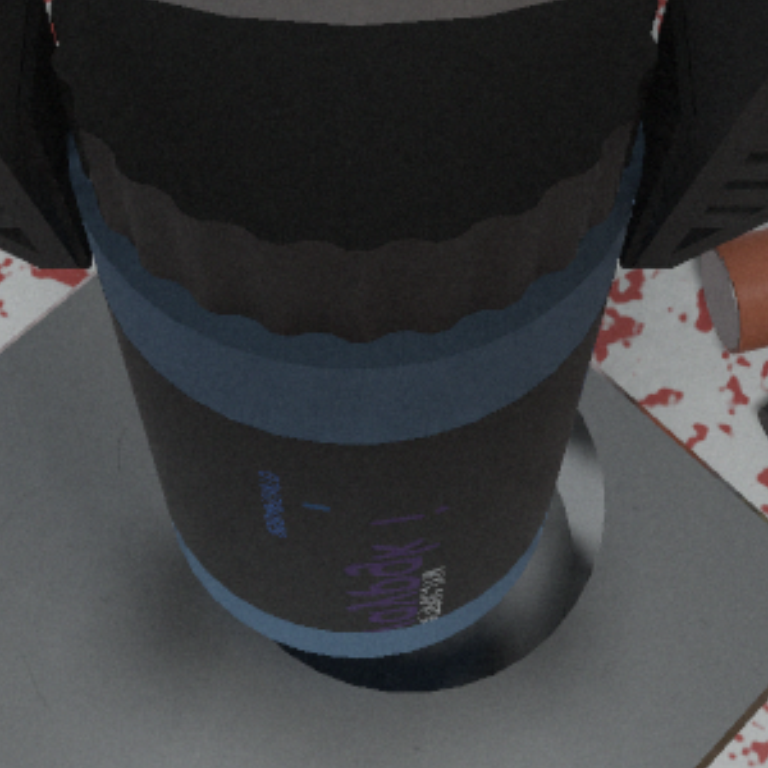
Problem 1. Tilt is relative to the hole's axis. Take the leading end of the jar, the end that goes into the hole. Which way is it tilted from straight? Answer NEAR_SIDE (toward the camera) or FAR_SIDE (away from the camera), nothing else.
NEAR_SIDE
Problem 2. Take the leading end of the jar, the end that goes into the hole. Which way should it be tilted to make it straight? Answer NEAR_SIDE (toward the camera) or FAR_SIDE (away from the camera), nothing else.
FAR_SIDE
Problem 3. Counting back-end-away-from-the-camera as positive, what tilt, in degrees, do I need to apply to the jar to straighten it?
-8.2 degrees
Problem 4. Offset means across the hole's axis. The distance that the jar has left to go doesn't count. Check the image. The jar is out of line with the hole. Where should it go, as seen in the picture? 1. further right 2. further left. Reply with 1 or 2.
1
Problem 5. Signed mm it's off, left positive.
6.4 mm
